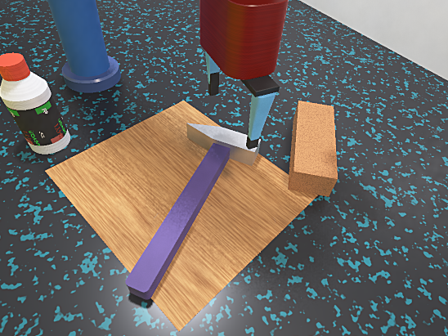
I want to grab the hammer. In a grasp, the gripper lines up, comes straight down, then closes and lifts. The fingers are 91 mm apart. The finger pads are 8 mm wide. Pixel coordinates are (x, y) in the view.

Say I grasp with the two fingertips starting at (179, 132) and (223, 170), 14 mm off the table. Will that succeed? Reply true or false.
true
